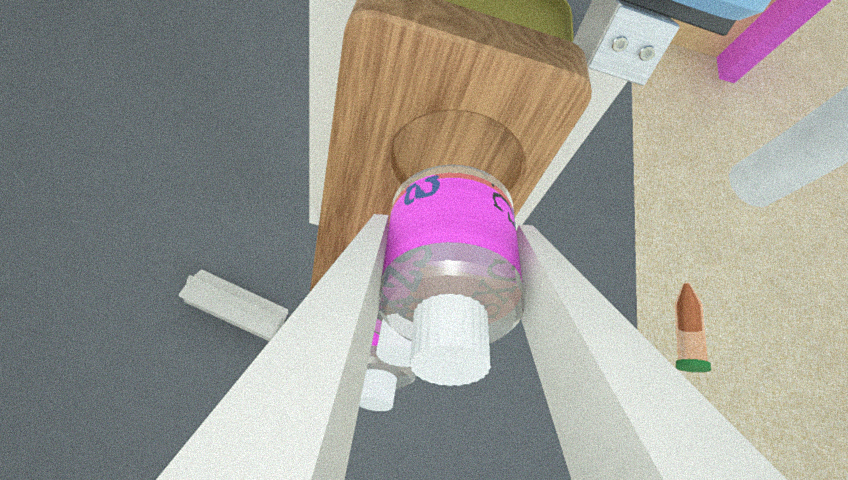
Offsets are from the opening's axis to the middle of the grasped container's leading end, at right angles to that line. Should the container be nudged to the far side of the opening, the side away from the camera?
Yes
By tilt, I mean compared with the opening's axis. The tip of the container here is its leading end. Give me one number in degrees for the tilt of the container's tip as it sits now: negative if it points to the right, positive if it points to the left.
+3°
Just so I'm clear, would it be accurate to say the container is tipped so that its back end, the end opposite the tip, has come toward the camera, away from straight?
Yes
